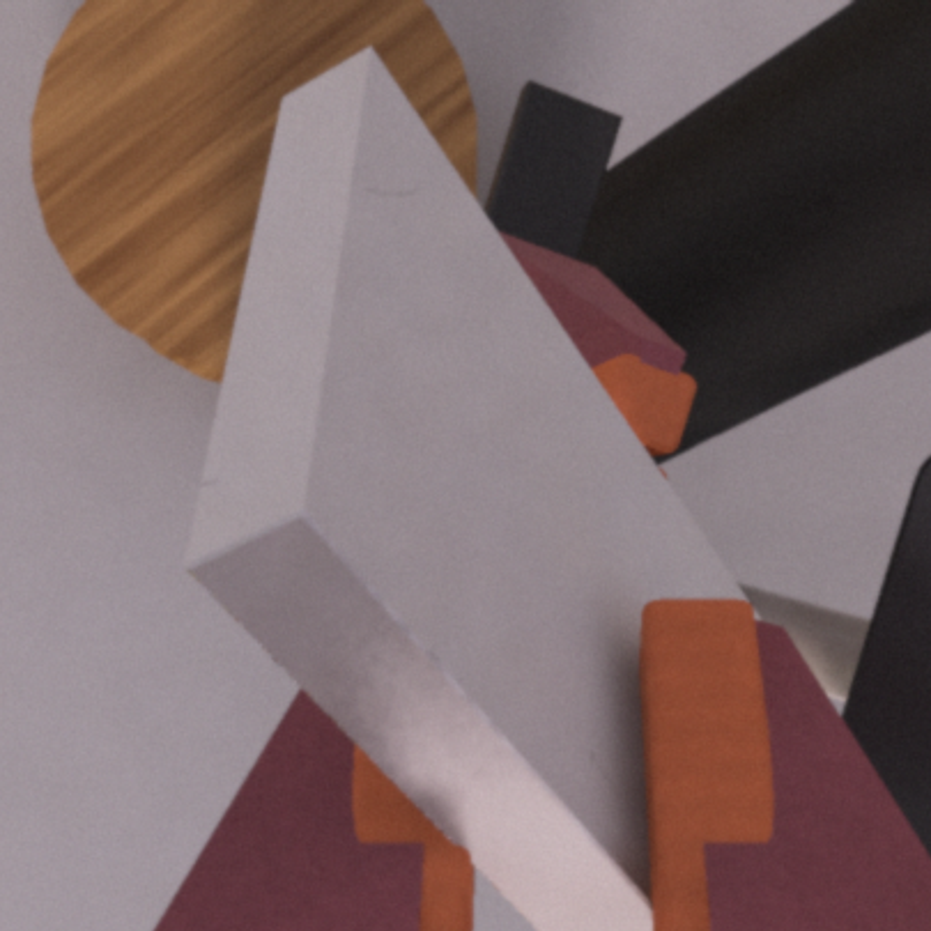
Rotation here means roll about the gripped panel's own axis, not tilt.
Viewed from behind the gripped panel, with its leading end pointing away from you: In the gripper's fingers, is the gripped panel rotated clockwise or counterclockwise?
Counterclockwise
